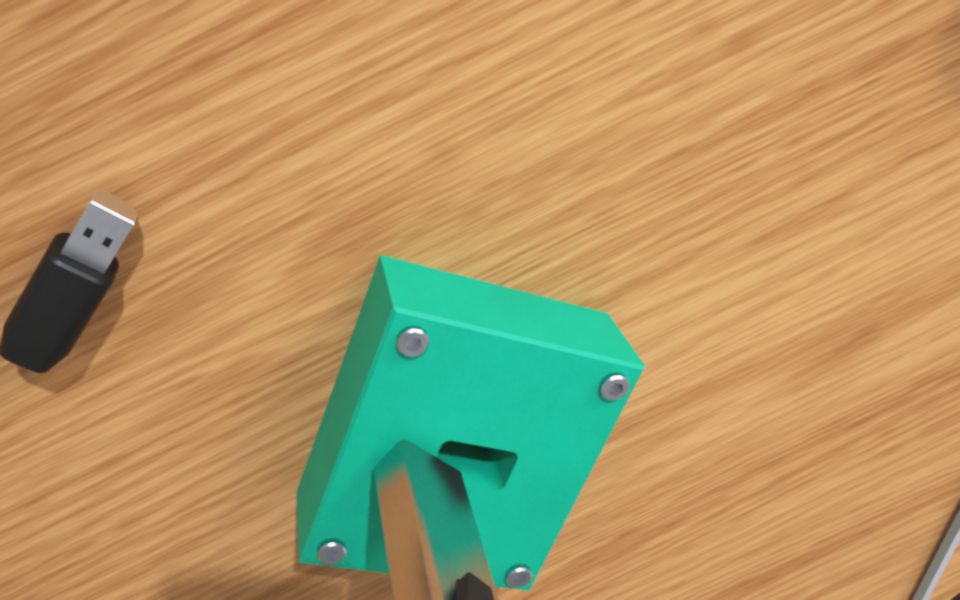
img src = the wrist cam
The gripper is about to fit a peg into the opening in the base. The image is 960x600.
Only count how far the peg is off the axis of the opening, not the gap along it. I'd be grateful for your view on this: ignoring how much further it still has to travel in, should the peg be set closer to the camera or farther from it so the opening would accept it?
farther

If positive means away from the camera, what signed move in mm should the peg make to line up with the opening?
+5 mm

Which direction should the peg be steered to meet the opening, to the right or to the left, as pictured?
It should be steered to the right.

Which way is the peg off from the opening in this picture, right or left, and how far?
Left, 11 mm

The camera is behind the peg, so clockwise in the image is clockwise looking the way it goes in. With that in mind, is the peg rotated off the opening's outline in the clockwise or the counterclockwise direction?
It's rotated off in the clockwise direction.

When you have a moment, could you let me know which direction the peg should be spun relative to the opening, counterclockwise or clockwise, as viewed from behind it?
Counterclockwise

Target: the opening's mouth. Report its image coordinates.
(473, 466)

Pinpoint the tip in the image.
(418, 472)

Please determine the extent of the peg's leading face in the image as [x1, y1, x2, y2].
[369, 436, 465, 506]

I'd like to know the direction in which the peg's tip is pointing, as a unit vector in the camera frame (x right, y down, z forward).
[-0.20, -0.46, 0.86]

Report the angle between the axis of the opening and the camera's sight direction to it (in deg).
41°

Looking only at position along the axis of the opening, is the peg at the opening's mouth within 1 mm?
no

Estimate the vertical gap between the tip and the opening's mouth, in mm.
3 mm

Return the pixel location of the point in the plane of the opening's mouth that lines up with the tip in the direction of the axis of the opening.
(416, 464)

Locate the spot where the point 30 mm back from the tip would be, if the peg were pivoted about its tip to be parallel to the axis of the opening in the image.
(443, 584)

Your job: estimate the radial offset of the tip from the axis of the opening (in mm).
12 mm
